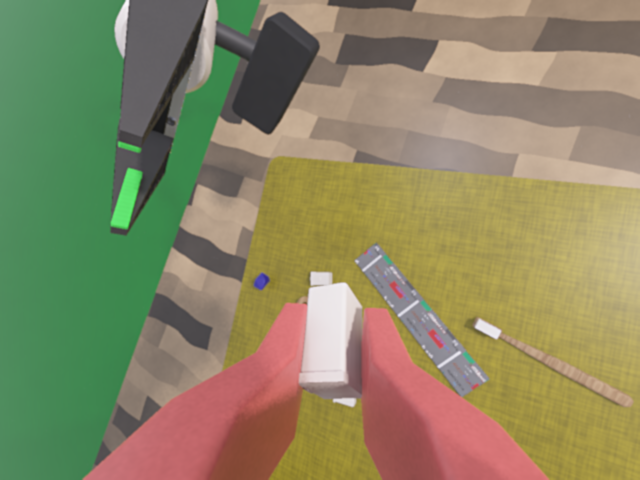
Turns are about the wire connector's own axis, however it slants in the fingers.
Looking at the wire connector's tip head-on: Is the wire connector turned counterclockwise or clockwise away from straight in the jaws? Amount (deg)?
22° clockwise
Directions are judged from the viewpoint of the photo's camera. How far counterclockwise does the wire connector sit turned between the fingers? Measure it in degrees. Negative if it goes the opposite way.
22
